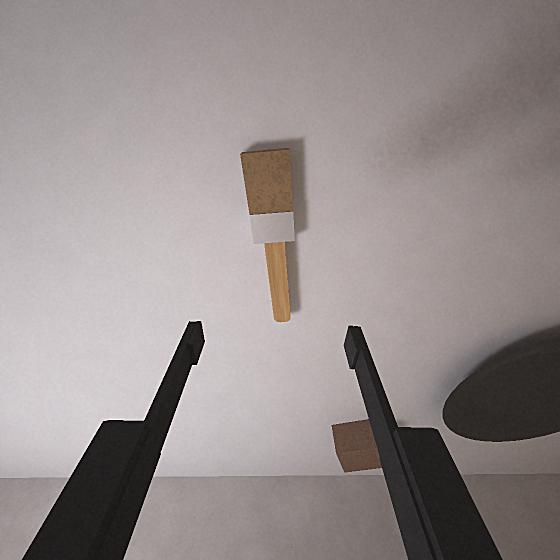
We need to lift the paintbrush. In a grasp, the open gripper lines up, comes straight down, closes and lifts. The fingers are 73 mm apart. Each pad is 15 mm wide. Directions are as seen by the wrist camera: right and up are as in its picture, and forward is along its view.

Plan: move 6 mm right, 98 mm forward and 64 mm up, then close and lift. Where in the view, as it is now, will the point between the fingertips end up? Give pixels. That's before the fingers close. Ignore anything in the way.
[283, 239]

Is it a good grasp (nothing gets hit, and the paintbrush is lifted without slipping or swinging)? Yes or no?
Yes

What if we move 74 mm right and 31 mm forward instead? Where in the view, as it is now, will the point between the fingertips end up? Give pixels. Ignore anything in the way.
[392, 322]

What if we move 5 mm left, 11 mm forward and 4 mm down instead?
[266, 336]

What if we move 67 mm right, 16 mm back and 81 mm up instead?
[423, 161]

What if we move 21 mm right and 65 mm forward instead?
[303, 315]

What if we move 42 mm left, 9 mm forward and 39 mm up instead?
[199, 258]

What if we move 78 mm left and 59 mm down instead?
[122, 448]

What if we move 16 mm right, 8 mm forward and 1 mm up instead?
[305, 328]

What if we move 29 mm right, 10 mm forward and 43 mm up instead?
[328, 251]
